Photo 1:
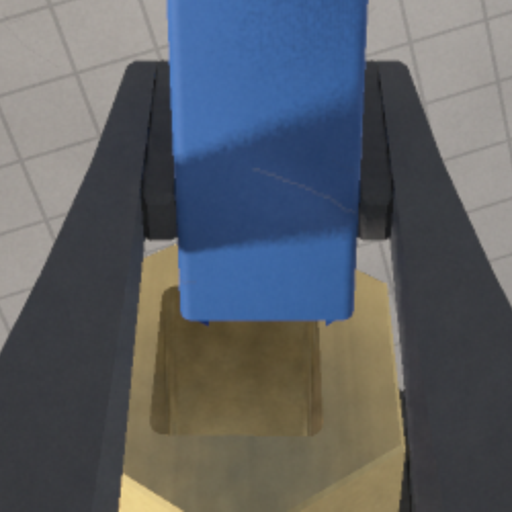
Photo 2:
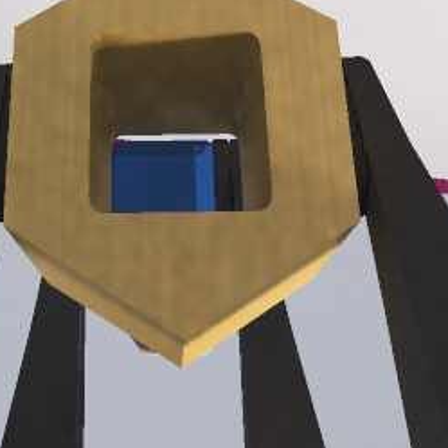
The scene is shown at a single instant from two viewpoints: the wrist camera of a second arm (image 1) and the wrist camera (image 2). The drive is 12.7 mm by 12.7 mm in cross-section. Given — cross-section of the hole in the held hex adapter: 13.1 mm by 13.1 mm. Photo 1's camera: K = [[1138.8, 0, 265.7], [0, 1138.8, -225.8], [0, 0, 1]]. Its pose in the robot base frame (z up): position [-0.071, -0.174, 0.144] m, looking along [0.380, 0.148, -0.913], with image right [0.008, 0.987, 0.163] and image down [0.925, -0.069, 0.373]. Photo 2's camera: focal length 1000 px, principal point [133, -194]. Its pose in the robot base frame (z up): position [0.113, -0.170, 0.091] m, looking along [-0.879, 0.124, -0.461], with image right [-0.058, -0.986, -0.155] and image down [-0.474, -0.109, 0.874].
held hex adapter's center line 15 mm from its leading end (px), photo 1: [237, 473]
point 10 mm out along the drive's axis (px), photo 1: [267, 356]
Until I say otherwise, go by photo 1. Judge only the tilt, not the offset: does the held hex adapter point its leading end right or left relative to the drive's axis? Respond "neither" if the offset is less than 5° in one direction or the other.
neither
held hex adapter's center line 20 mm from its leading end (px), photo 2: [177, 152]
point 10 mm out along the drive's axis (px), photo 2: [152, 178]
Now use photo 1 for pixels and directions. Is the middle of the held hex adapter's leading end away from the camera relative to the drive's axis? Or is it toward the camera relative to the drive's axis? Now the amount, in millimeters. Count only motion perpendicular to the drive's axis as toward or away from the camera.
1.8 mm toward
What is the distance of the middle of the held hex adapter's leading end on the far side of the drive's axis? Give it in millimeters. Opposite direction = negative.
-1.8
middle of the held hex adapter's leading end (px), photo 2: [177, 201]
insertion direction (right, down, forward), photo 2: [0.05, 0.52, 0.85]
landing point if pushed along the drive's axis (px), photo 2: [177, 214]
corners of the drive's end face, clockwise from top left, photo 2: [107, 147], [202, 146], [206, 249], [106, 251]
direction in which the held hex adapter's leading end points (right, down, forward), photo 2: [0.03, 0.54, 0.84]
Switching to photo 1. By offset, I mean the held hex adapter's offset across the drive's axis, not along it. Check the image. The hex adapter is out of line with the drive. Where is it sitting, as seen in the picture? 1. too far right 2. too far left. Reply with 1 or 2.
2
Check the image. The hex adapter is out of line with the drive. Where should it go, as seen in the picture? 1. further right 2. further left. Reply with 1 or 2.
1
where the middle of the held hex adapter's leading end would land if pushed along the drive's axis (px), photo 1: [237, 287]
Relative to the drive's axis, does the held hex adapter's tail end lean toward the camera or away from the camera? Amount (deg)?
1° away
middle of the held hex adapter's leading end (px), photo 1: [238, 356]
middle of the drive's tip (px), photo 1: [267, 268]
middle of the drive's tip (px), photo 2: [155, 197]
